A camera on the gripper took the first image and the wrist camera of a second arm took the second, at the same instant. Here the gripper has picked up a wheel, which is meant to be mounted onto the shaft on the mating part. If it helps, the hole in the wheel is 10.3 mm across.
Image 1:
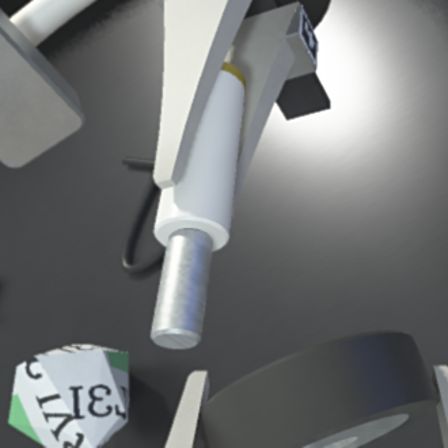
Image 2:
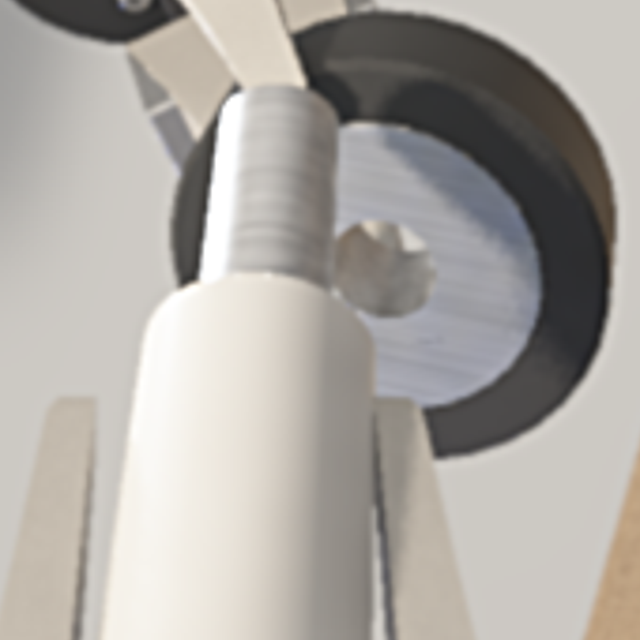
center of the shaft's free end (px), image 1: x=175, y=341
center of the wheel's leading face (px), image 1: x=309, y=377
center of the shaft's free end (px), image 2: x=281, y=122
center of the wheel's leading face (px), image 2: x=381, y=270
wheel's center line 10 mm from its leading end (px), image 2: x=399, y=217
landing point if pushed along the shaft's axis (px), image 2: x=381, y=330
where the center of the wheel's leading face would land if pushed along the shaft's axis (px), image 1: x=309, y=340
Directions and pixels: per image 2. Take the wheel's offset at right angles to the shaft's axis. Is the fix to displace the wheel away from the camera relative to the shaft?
No
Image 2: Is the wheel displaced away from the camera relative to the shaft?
Yes
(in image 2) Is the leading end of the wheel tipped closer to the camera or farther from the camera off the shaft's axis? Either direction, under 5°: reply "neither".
closer
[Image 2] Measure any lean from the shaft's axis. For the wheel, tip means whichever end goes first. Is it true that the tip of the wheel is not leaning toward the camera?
No
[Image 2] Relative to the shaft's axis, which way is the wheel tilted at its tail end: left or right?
right
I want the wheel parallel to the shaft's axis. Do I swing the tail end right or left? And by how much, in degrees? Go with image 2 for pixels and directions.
11° left
